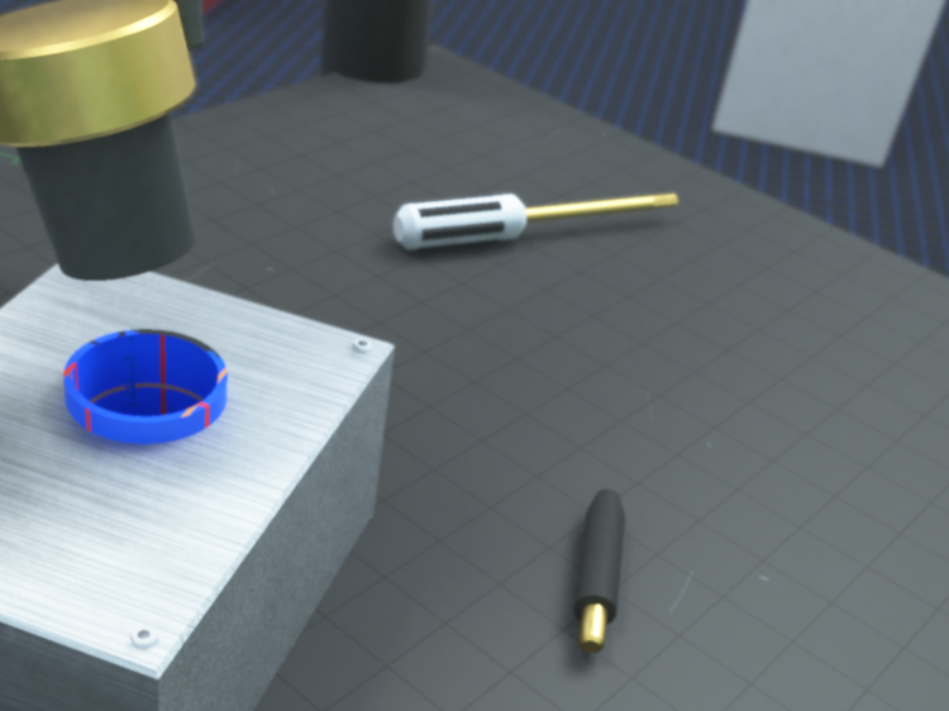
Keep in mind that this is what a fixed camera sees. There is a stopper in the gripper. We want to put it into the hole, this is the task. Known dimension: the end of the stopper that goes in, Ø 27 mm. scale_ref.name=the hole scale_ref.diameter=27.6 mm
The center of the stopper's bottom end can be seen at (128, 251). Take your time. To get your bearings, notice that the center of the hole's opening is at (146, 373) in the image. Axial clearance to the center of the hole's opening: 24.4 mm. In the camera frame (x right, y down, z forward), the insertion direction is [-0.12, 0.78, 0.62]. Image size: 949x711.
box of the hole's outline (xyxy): [73, 334, 218, 416]
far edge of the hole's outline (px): (145, 333)
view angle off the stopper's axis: 70°
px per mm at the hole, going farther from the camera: 3.0
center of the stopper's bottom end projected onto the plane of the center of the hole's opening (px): (131, 360)
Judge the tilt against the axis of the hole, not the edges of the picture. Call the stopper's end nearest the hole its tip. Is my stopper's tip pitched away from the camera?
No.
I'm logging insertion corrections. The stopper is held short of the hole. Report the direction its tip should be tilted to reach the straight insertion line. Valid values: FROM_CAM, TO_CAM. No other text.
FROM_CAM
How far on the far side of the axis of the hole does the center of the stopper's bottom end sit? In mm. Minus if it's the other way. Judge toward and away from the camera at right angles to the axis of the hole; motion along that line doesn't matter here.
+4.5
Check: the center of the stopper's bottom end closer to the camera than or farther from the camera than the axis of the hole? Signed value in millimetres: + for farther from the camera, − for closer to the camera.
+4.5
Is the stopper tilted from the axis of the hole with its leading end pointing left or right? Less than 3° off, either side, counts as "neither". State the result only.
right
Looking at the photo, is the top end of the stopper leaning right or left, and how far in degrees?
Left, 13°
